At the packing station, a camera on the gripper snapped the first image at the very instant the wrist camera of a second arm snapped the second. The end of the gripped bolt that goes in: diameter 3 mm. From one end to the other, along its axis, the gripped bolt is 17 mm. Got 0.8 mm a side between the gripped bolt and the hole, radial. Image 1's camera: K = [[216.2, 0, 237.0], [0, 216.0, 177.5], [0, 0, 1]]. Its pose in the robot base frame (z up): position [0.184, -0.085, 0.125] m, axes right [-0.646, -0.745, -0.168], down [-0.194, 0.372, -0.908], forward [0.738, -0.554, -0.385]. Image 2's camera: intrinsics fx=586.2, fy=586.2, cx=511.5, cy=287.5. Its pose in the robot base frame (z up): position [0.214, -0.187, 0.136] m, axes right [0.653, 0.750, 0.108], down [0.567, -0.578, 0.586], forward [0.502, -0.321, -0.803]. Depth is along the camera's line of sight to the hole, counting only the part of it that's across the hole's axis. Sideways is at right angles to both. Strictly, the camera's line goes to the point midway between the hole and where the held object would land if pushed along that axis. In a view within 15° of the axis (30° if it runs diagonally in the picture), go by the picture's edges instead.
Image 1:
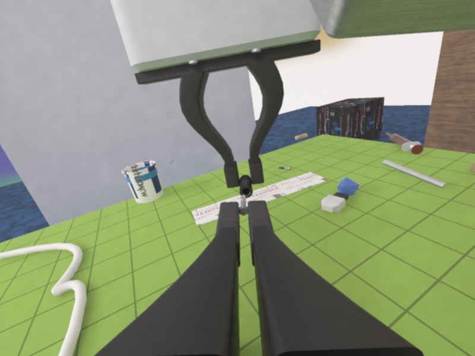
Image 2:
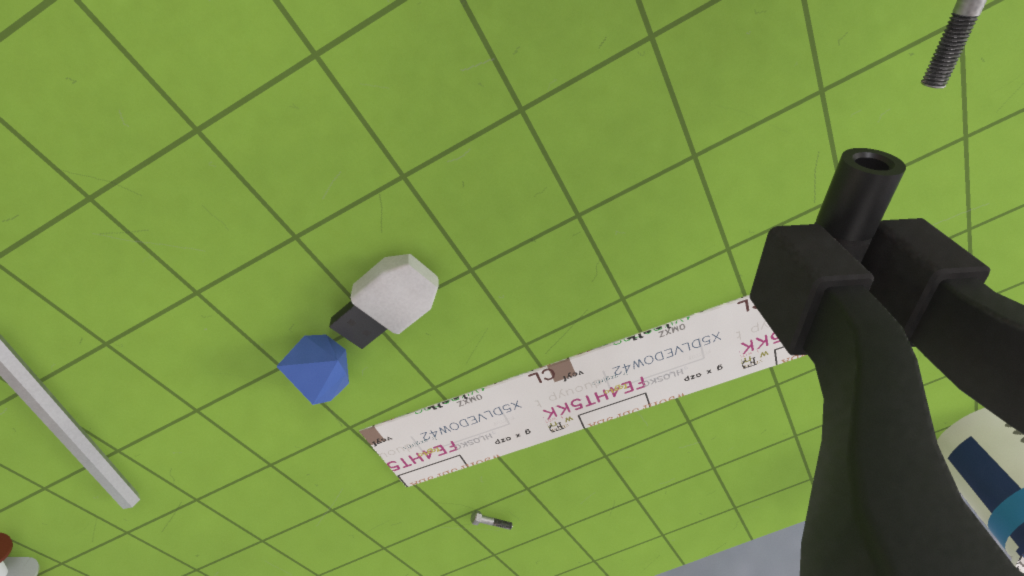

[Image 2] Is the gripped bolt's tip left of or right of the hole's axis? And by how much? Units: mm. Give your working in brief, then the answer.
Tip at (932, 84), hole at (873, 161)
Gap along the axis ≈ 12.1 mm
Pushed straight in, it lands at (893, 168)
Its miss has a component of 21.8 px right
Scale that way ≈ 7.77 px/mm
Offset = 21.8 / 7.77 = 2.8 mm
So: 2.8 mm right
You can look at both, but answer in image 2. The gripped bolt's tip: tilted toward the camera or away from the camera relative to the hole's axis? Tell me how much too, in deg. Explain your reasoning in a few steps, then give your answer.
If it were straight, the gripped bolt would be seen about 73° from end-on
It's seen about 75° from end-on
Its back end leans 75 - 73 = 2° away from the camera, so its tip points toward the camera
So: 2° toward
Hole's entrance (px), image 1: (246, 192)
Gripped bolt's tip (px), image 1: (243, 196)
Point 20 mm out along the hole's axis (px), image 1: (247, 206)
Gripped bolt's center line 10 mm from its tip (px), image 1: (243, 204)
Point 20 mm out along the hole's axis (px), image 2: (937, 16)
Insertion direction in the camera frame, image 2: [0.00, 0.77, 0.64]
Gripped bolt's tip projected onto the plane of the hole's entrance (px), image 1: (243, 189)
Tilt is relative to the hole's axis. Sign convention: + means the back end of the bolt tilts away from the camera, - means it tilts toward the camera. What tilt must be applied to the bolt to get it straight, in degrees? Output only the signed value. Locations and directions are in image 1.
-2
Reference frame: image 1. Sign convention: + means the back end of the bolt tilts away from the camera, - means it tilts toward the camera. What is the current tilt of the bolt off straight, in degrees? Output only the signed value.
+2
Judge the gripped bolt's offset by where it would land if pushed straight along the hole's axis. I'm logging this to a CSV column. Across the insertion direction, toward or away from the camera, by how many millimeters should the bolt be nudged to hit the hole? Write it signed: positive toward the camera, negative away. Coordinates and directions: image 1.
-2.2
